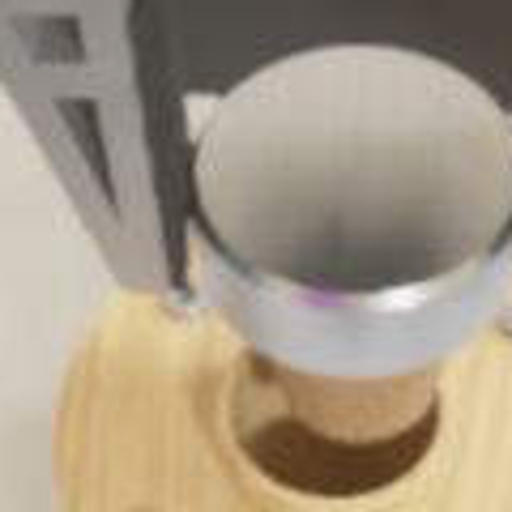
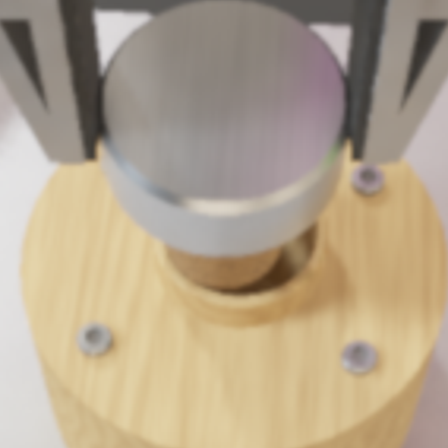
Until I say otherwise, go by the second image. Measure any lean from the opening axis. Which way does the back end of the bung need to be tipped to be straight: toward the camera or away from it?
The back end needs to be tipped away from the camera.
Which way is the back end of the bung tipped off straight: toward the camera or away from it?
The back end is tipped toward the camera.
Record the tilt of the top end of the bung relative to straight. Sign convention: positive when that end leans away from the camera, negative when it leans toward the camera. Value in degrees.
-2°
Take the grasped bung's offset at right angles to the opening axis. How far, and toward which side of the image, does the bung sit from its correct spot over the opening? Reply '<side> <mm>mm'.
left 2mm
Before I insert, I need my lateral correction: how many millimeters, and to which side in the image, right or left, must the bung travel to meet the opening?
2 mm, right
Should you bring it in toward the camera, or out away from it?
Out away from it
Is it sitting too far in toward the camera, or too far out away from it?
Too far in toward the camera
